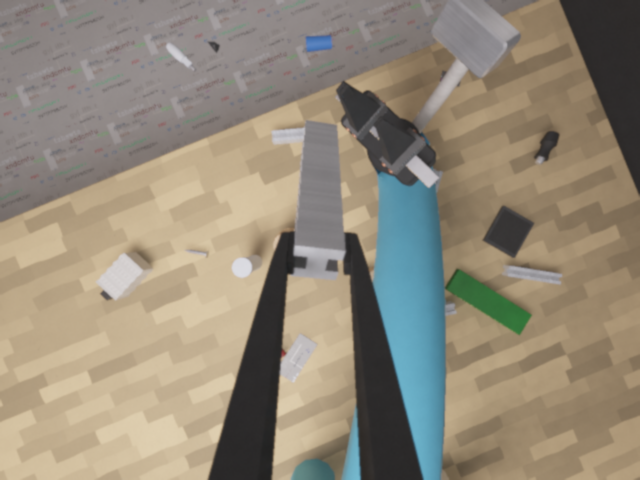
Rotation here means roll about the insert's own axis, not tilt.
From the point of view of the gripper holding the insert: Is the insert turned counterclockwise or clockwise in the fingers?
Clockwise
